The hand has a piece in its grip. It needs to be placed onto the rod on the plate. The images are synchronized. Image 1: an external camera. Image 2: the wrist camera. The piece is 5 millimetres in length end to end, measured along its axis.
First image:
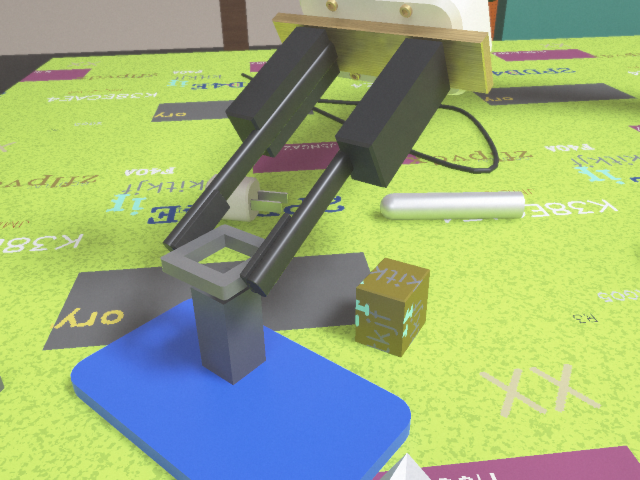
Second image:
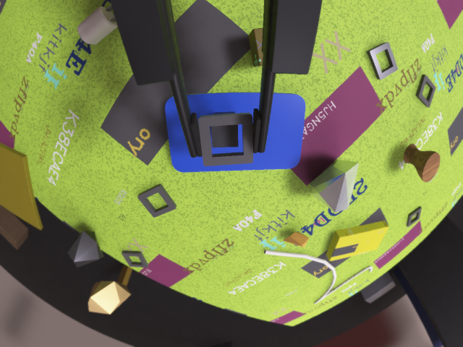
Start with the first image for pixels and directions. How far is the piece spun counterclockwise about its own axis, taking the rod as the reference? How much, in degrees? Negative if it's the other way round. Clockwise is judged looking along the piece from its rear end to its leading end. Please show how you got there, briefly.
Across its leading end, its midline runs from (191, 286) to (255, 248)
Matched to the rod, that would run from (190, 285) to (256, 248)
So it's rolled about 2° counterclockwise
Answer: 2

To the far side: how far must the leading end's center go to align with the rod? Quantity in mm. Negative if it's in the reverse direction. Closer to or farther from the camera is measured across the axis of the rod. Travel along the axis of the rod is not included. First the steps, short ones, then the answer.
The first image: leading end at (225, 266), rod at (225, 284)
The second image: leading end at (226, 138), rod at (224, 134)
Let g be the gap along the axis, d the offset away from the first image's camera, and s the offset to the right in the first image
s ≈ 0.8 mm
In the first image it looks 6.4 mm out along the axis: 0.84 g + 0.54 d = 6.4
In the second image it looks 2.2 mm out along the axis: 0.29 g - 0.61 d - 0.74 s = 2.2
Solving: g = 8.1 mm, d = -0.7 mm
Answer: 0.7

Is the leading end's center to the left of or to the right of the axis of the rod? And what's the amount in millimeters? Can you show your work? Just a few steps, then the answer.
Leading end at (225, 266), rod at (225, 284)
Gap along the axis ≈ 8.1 mm
Pushed straight on, it lands at (227, 285)
Its miss has a component of 2.2 px right
Scale that way ≈ 2.88 px/mm
Offset = 2.2 / 2.88 = 0.8 mm
Answer: Right, 0.8 mm
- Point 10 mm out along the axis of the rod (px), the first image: (222, 260)
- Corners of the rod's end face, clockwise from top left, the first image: (190, 287), (226, 266), (259, 282), (223, 304)
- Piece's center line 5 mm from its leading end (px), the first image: (223, 253)
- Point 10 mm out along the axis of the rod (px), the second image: (225, 139)
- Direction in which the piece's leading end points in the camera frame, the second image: [-0.04, -0.47, 0.88]
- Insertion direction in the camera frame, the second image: [-0.04, -0.47, 0.88]
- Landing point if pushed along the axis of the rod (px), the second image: (226, 134)

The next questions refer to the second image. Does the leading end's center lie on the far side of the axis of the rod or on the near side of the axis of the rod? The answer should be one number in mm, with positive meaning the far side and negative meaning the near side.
-0.1
